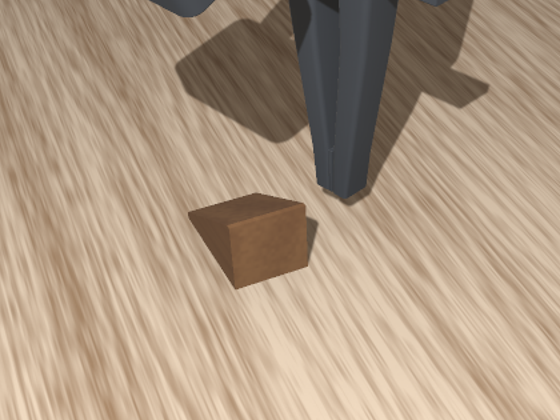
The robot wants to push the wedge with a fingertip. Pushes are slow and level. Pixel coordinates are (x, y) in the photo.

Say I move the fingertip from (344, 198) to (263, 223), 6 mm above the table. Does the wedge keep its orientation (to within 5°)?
No.
